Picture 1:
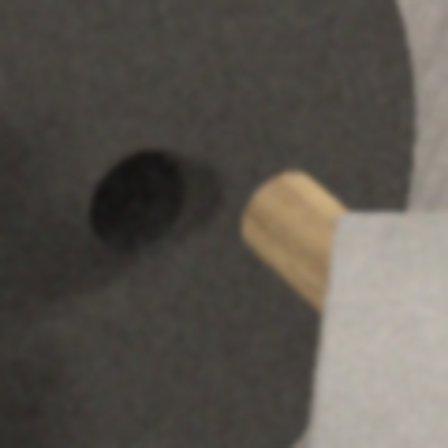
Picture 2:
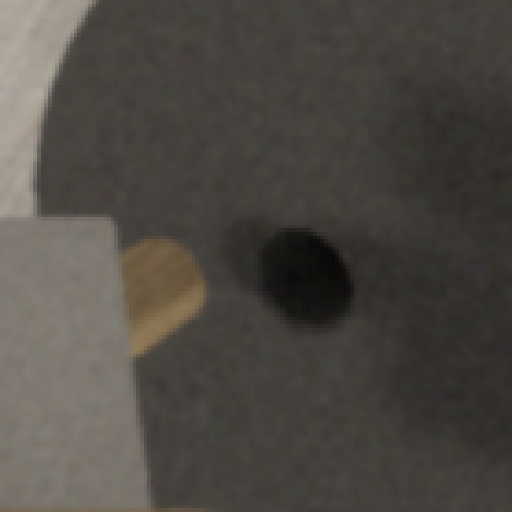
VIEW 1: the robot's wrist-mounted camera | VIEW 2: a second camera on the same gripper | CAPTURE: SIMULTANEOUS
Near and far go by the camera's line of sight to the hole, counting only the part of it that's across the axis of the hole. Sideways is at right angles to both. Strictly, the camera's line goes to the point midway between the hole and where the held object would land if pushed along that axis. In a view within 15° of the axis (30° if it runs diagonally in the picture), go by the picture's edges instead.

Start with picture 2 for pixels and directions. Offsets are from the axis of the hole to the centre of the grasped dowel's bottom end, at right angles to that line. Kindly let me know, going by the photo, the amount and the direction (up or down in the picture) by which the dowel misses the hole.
Up, 6.0 mm

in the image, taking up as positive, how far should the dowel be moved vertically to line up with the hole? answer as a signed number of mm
-6.0 mm

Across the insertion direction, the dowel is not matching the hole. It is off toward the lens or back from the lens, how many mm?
Back from the lens, 4.5 mm.

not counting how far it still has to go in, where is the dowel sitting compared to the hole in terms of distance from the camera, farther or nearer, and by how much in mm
farther, 4.5 mm

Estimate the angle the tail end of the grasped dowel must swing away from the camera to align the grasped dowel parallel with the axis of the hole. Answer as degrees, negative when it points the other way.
3
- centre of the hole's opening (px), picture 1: (141, 204)
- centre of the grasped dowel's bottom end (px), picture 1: (281, 213)
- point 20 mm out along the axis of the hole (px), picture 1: (293, 331)
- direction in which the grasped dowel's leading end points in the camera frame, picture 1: [-0.58, -0.35, 0.74]
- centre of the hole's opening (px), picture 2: (302, 280)
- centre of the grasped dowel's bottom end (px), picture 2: (166, 280)
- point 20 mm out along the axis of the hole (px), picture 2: (154, 410)
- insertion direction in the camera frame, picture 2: [0.58, -0.28, 0.77]
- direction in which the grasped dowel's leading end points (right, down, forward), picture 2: [0.58, -0.21, 0.79]
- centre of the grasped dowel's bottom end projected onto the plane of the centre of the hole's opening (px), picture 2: (210, 244)
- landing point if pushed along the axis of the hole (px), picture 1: (236, 179)

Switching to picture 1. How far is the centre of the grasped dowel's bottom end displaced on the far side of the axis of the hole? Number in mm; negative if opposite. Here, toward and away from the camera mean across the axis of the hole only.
5.2

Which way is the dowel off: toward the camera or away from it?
Away from the camera, 5.2 mm.

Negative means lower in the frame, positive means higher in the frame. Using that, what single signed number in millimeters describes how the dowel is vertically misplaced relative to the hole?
+5.4 mm
